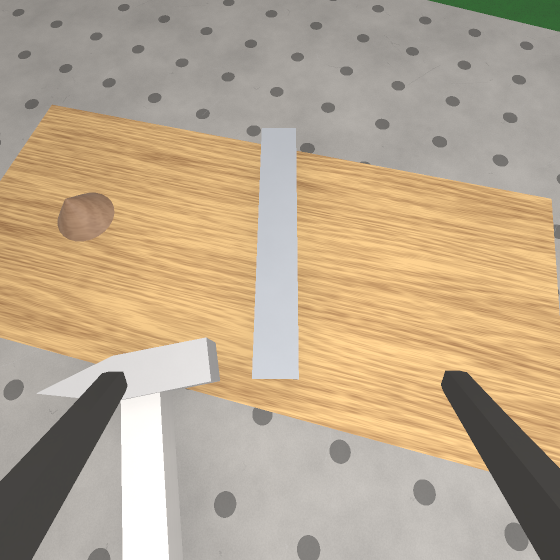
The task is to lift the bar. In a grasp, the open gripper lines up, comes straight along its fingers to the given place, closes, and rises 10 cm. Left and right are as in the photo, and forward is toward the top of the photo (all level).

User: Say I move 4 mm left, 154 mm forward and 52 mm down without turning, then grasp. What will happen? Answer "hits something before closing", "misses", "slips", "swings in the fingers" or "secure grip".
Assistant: misses

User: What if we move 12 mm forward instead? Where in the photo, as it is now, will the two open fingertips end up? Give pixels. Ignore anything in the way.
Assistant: (131, 342) and (436, 341)

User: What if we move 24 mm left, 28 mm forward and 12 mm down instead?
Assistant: (95, 309) and (357, 307)

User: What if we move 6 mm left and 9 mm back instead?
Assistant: (102, 405) and (429, 404)

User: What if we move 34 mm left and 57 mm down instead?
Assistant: (117, 378) and (322, 378)

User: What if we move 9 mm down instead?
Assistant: (138, 378) and (430, 377)

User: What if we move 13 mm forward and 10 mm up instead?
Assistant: (117, 337) and (451, 336)

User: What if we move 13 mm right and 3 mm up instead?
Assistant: (159, 378) and (486, 377)

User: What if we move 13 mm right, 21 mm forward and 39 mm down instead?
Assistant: (199, 334) and (420, 333)
